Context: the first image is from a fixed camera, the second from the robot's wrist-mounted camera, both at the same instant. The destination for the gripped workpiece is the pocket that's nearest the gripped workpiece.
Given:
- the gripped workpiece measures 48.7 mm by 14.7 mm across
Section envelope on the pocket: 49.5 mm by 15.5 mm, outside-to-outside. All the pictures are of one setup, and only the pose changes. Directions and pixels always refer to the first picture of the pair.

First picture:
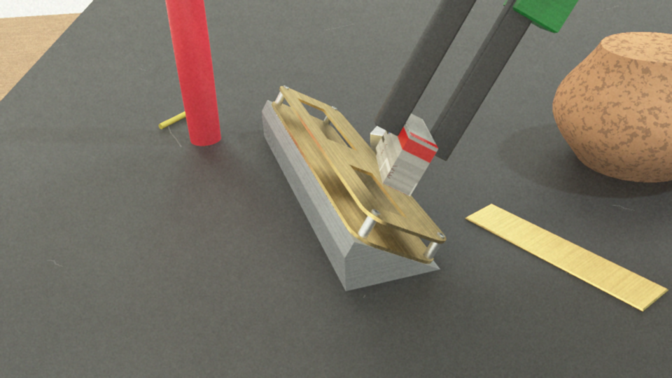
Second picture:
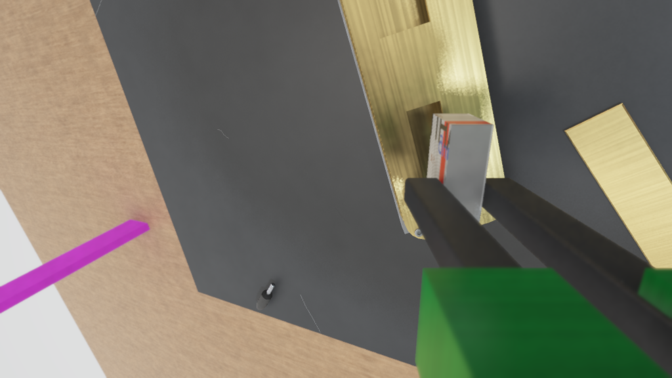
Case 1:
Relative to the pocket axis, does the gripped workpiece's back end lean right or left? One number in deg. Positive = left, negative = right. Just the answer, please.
0
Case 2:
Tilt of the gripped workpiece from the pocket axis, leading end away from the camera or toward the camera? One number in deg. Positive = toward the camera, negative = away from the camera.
-2
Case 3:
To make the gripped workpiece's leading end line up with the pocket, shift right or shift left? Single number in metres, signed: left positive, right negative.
0.0015
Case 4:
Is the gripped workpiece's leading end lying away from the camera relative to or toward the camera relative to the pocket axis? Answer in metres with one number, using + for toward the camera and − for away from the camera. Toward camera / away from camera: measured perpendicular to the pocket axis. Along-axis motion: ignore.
0.0023
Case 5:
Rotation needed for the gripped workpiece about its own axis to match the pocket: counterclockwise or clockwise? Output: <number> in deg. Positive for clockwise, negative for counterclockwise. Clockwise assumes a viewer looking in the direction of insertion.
-18
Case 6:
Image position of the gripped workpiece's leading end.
(391, 171)
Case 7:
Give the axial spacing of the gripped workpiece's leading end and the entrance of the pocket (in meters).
0.0125 m

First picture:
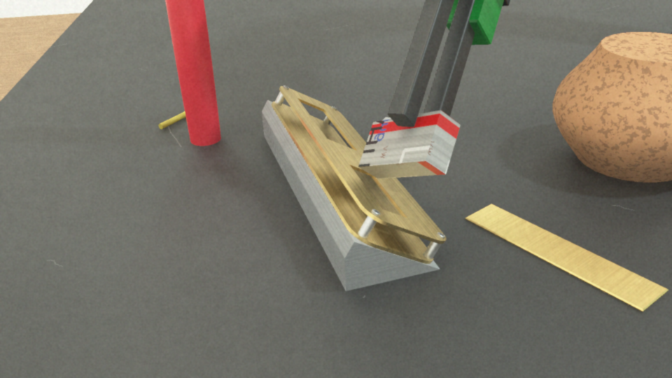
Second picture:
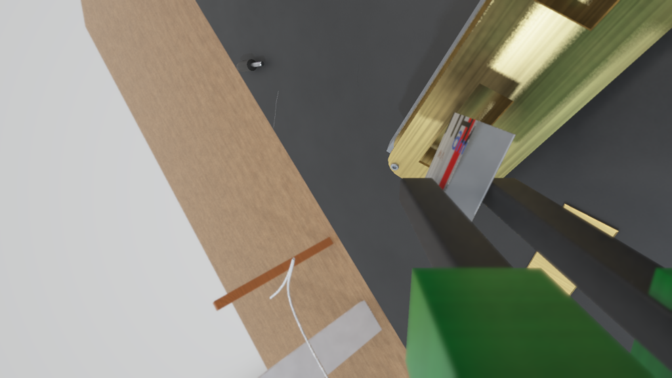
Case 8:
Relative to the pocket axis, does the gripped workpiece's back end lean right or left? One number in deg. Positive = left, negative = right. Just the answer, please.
12
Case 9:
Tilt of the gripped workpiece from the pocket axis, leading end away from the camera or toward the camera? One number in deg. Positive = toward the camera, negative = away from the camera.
32
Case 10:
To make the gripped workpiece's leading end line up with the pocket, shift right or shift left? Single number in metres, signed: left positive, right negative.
0.0050
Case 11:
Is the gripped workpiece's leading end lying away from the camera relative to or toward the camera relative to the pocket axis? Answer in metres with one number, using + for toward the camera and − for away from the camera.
0.0072
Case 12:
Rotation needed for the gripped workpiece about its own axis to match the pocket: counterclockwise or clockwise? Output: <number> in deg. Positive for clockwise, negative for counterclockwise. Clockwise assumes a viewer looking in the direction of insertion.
5
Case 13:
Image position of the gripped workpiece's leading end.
(399, 170)
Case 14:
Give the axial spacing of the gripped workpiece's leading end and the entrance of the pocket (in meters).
0.0165 m

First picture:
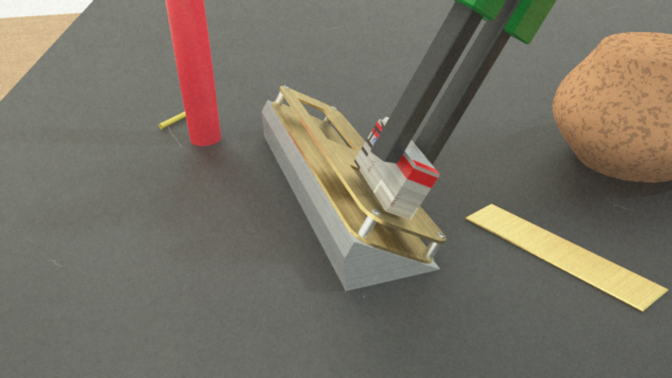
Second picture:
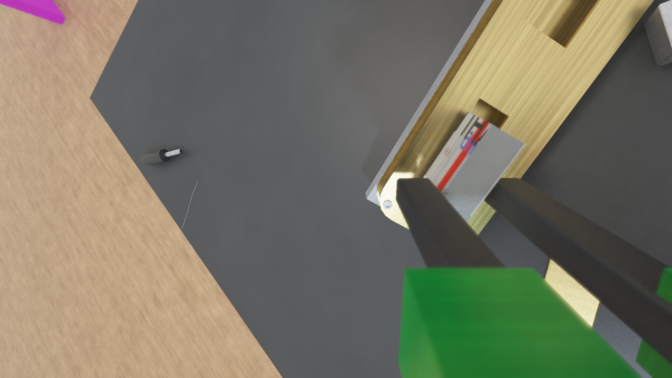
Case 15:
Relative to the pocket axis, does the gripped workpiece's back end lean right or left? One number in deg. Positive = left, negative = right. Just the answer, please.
-2
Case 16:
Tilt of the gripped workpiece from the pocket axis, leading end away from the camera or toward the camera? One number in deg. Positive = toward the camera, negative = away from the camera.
-3
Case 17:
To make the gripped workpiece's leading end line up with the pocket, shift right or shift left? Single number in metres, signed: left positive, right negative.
0.0013
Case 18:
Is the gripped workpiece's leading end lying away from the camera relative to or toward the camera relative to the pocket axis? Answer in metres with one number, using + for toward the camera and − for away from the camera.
0.0072
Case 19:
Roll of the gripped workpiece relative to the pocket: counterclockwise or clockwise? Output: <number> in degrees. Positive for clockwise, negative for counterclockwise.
-1
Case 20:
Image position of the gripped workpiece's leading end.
(380, 189)
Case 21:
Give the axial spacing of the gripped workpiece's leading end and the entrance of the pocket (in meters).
0.0033 m
